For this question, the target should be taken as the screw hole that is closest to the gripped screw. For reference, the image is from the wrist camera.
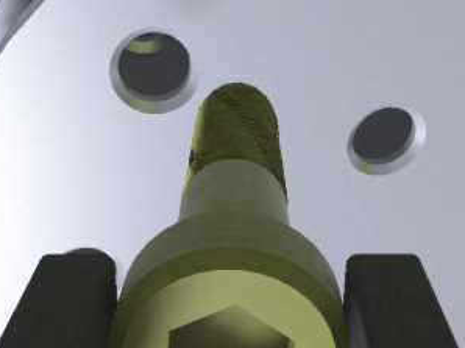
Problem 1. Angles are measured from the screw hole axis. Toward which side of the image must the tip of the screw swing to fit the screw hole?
Left
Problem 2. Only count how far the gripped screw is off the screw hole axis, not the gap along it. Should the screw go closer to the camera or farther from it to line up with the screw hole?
Farther
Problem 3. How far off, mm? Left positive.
-13.6 mm
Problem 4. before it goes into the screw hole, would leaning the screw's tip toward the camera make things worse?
no
